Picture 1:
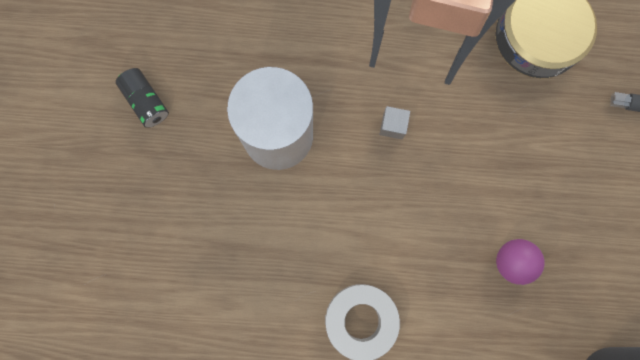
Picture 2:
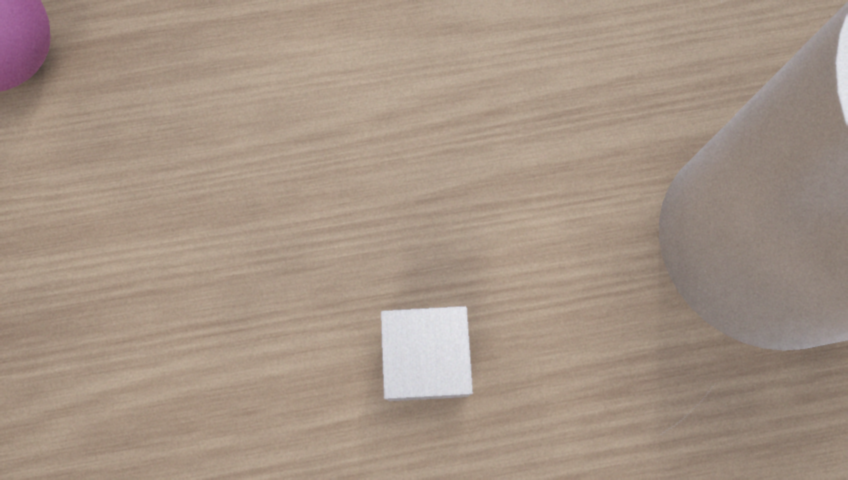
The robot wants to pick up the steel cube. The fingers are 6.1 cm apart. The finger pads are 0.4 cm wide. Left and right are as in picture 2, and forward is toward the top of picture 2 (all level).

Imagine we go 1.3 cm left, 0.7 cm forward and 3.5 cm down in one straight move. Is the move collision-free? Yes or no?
Yes
